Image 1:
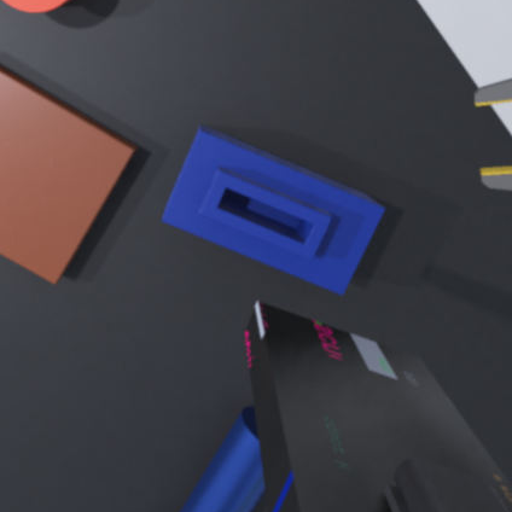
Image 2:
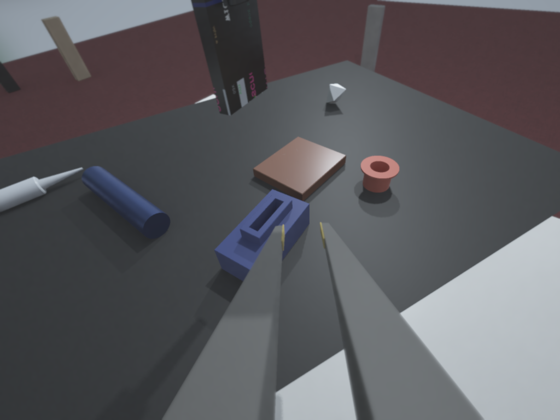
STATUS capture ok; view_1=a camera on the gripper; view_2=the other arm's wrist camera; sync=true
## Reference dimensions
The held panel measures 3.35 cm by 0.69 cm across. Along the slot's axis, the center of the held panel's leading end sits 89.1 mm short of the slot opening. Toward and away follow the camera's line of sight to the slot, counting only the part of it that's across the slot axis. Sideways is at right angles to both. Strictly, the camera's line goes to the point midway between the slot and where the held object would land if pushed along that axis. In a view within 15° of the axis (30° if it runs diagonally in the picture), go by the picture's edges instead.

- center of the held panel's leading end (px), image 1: x=332, y=344
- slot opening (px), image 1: x=266, y=216
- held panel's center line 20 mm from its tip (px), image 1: x=361, y=410
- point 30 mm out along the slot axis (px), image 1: x=277, y=242
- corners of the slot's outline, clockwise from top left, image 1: x=226, y=187, x=314, y=224, x=305, y=244, x=217, y=207
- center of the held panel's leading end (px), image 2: x=245, y=100
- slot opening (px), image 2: x=266, y=213
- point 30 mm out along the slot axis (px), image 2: x=262, y=183
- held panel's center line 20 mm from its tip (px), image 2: x=237, y=58
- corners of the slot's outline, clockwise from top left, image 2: x=275, y=198, x=283, y=201, x=257, y=231, x=248, y=227
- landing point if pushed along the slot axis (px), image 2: x=264, y=216
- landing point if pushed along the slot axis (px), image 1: x=273, y=220
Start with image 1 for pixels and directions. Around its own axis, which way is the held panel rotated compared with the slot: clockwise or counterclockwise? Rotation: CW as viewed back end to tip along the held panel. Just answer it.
counterclockwise
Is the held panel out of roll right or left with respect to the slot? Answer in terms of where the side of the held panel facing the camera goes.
left
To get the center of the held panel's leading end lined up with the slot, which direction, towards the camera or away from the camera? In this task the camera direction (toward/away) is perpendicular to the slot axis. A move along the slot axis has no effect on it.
towards
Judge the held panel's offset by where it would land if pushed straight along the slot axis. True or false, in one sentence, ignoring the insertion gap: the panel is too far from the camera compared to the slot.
True, it is too far from the camera.
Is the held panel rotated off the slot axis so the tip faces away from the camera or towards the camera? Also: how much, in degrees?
1 deg towards
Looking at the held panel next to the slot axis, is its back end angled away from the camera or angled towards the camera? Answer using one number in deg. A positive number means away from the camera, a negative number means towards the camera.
1
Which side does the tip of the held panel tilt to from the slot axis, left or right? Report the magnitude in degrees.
1 deg right
